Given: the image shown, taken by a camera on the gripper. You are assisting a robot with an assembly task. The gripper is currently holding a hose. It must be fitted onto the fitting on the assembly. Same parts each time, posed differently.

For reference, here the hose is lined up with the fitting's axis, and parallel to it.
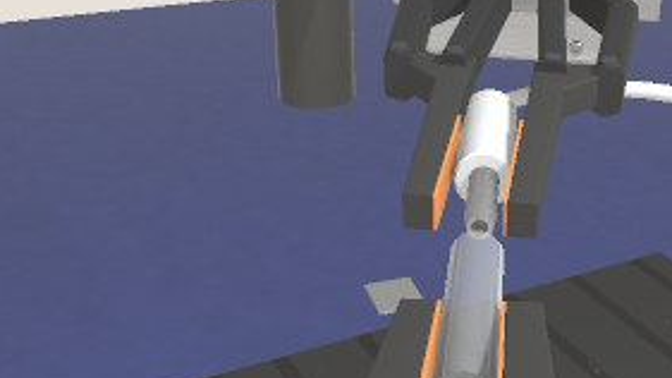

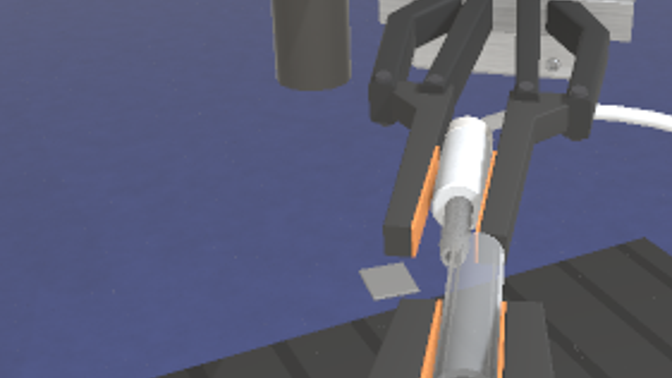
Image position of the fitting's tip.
(453, 257)

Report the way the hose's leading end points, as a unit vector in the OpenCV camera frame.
[0.00, -0.38, 0.92]

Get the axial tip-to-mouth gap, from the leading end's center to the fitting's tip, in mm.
27.6 mm

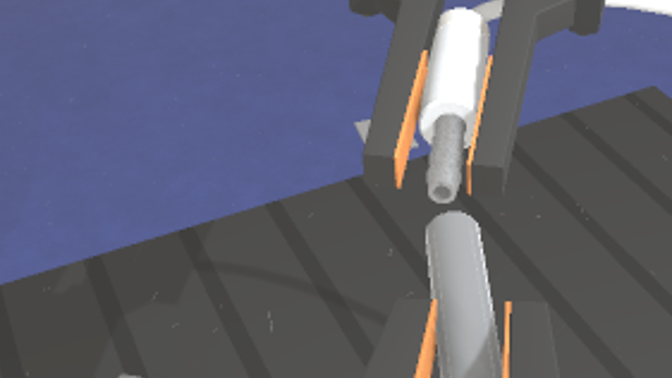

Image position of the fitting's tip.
(442, 192)

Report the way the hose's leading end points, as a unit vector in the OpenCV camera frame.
[-0.15, -0.58, 0.80]

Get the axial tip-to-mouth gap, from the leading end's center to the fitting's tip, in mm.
9.2 mm

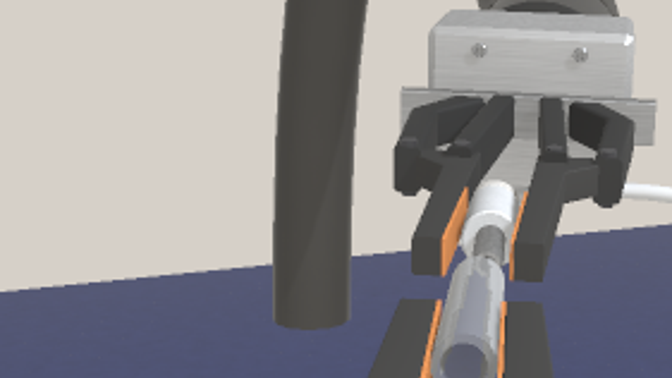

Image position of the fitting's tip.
(487, 264)

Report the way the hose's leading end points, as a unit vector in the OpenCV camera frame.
[0.00, -0.16, 0.99]

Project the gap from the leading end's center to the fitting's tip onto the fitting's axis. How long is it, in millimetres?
Unclear from nearly end-on: about 9 to 33 mm. A side view would settle it.

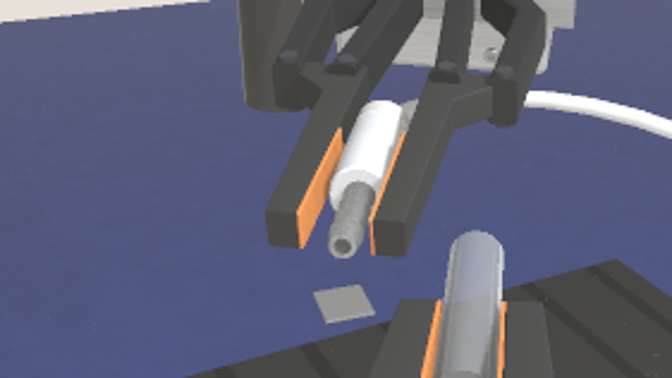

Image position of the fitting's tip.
(342, 246)

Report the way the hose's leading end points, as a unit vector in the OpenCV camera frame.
[0.00, -0.39, 0.92]

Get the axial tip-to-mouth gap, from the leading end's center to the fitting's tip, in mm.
2.2 mm

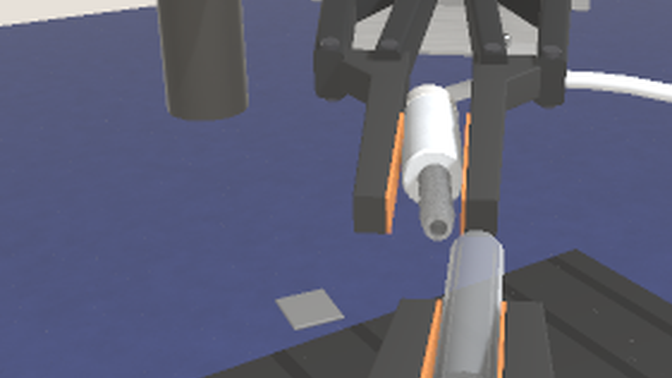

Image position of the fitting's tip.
(438, 228)

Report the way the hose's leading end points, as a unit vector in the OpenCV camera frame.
[0.00, -0.40, 0.92]

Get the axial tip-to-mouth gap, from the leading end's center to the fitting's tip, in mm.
1.0 mm

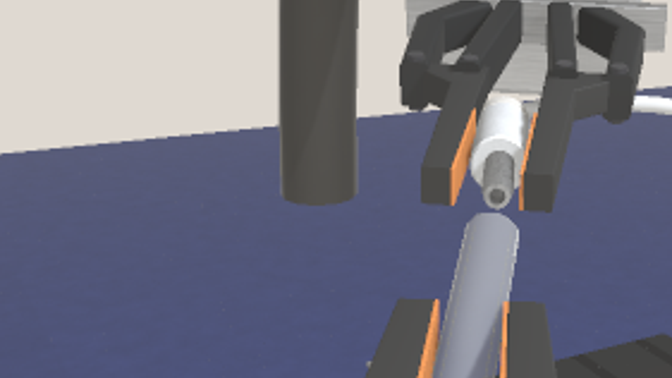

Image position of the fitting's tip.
(497, 196)

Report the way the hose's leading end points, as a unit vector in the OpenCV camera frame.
[0.10, -0.58, 0.81]

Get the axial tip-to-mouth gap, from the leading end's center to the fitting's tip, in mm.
18.5 mm

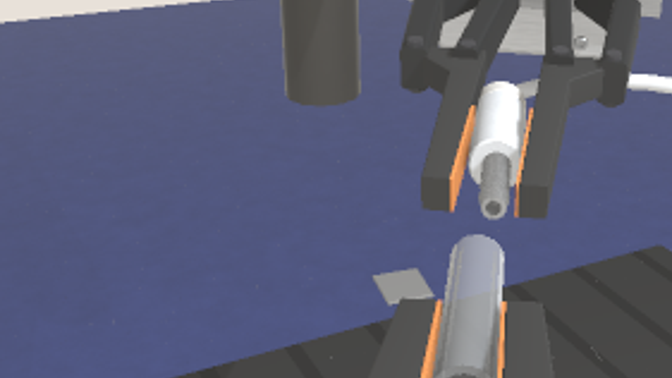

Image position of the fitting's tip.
(493, 208)

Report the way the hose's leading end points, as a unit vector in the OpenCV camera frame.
[0.00, -0.36, 0.93]

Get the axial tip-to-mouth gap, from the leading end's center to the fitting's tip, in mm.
27.3 mm
